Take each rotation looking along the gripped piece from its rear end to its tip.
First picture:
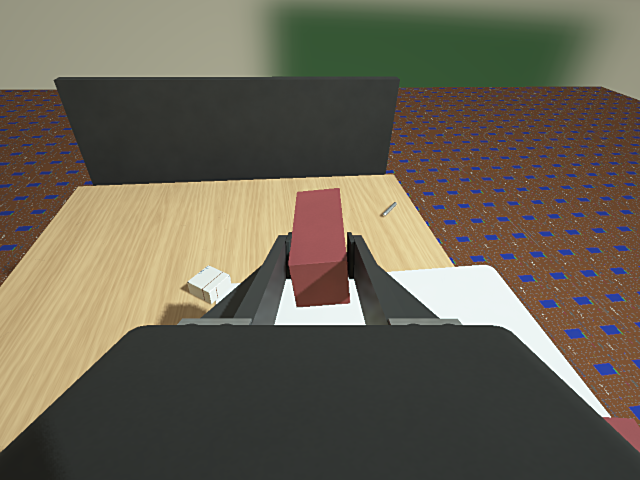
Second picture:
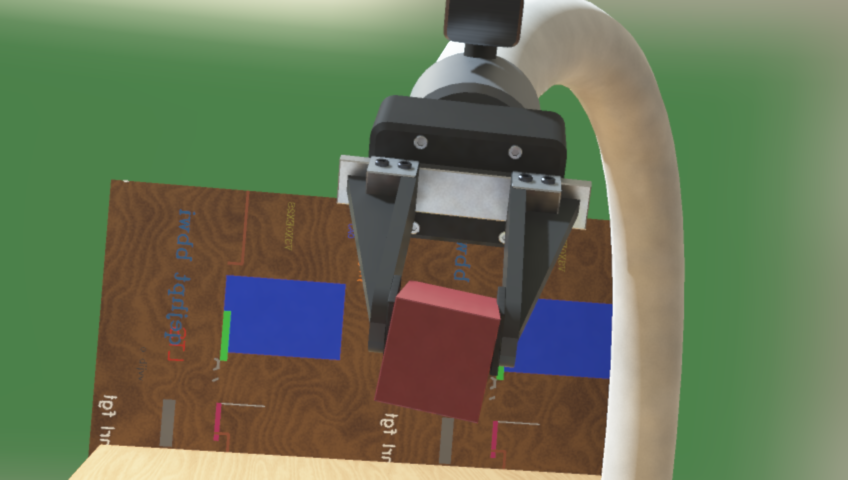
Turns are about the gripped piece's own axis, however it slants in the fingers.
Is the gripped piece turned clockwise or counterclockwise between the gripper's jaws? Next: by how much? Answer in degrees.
6 degrees counterclockwise
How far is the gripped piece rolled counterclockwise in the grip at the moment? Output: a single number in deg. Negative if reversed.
6
